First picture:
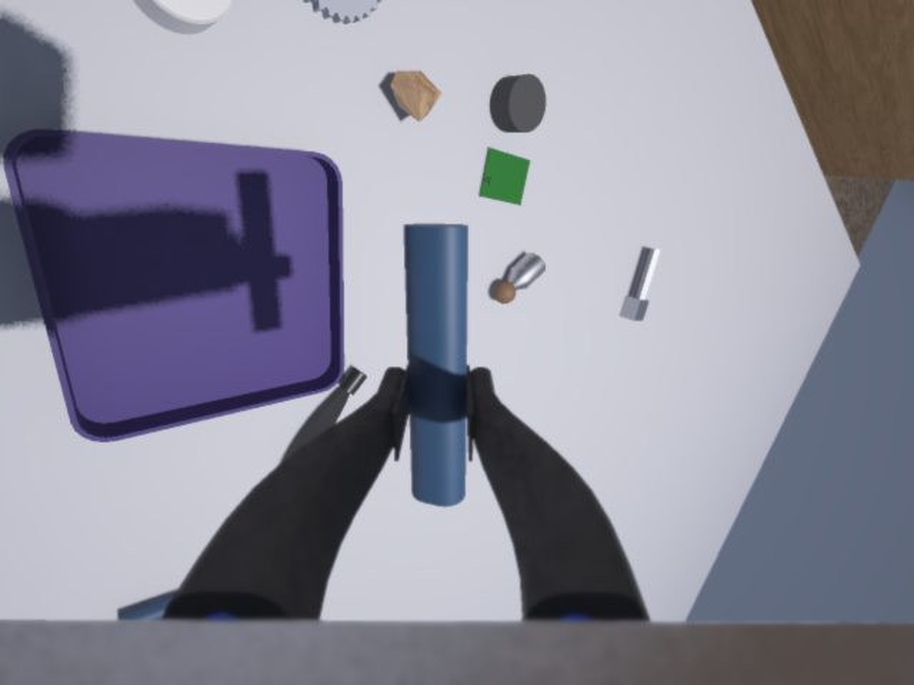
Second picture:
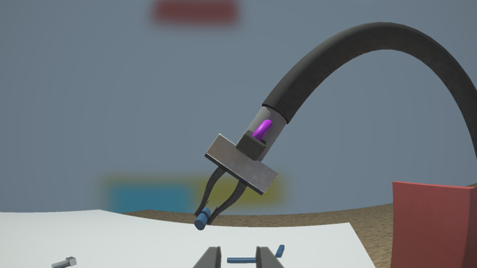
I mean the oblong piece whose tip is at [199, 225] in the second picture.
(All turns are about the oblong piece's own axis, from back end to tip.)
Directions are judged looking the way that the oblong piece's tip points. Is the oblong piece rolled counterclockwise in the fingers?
Yes

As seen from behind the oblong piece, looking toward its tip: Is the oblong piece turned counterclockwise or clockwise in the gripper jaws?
Counterclockwise
